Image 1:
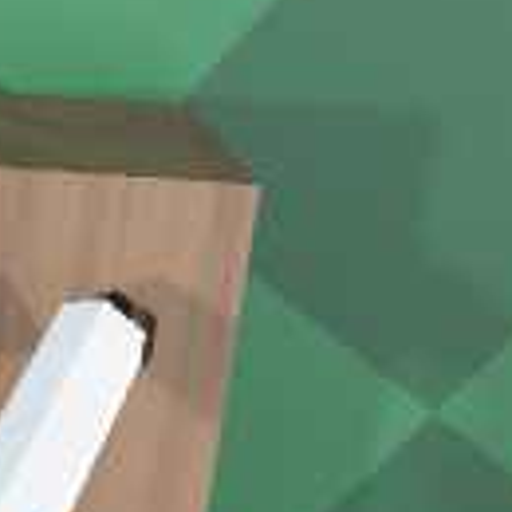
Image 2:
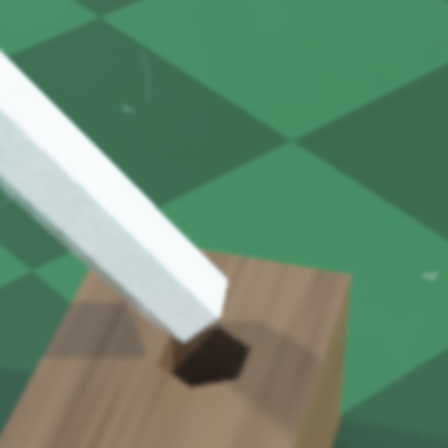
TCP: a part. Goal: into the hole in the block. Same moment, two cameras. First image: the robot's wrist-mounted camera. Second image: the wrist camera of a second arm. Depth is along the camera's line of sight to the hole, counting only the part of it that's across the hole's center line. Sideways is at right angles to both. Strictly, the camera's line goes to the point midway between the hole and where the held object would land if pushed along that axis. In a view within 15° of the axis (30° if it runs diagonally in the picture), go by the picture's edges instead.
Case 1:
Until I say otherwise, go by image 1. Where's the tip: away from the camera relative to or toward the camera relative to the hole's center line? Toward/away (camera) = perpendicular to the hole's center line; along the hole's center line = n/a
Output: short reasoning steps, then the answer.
Image 1: tip at [100, 334], hole at [108, 337]
Image 2: tip at [191, 304], hole at [204, 355]
Let g be the gap along the axis, d the offset away from image 1's camera, and s the offset to the right in image 1
s ≈ -0.6 mm
In image 1 it looks -0.6 mm out along the axis: 0.51 g + 0.86 d = -0.6
In image 2 it looks 5.7 mm out along the axis: 0.75 g - 0.65 d + 0.13 s = 5.7
Solving: g = 4.7 mm, d = -3.5 mm
Answer: Toward
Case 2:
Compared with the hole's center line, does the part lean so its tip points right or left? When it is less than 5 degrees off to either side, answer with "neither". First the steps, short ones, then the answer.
Tip at [100, 334]
20 mm back along its center line: [28, 475]
If it were straight, that would be at [148, 444]
The difference has a component of 124.9 px left
At about 11.12 px/mm, that's 124.9 / 11.12 = 11.2 mm
Its rear end leans asin(11.2 / 20) = 34° that way, so its tip points right
Answer: Right
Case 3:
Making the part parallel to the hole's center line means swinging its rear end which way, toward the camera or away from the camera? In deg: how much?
Toward, 4 degrees
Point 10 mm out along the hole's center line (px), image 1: [130, 387]
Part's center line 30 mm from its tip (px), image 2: [19, 141]
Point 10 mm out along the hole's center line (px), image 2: [202, 285]
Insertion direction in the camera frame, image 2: [0.00, 0.66, 0.75]
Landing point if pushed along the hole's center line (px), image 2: [192, 336]
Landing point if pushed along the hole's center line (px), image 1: [91, 312]
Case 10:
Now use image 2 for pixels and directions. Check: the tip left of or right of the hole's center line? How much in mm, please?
Left, 1.2 mm
